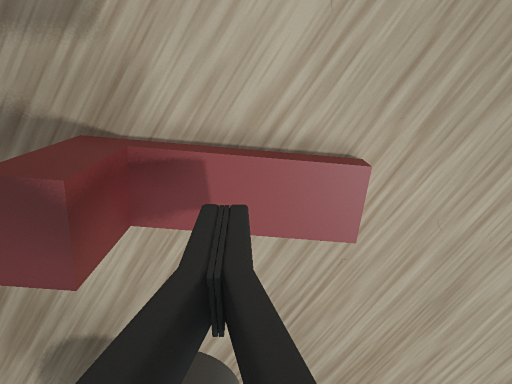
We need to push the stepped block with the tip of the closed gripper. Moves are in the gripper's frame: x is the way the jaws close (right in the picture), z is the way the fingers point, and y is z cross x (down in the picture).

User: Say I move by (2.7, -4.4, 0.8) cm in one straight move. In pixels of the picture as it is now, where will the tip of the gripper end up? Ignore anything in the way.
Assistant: (316, 92)

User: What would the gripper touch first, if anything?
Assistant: Nothing

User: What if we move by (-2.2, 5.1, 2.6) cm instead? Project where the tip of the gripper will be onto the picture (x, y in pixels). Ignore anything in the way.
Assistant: (190, 283)

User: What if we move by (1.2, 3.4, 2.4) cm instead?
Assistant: (260, 259)

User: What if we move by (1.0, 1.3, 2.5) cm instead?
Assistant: (256, 220)

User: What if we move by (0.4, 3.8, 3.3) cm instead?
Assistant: (243, 252)

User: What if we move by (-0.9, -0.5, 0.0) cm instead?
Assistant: (196, 220)

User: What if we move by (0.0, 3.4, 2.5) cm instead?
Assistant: (233, 258)

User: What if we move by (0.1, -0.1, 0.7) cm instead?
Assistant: (230, 218)

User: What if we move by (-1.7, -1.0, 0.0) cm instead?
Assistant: (171, 207)
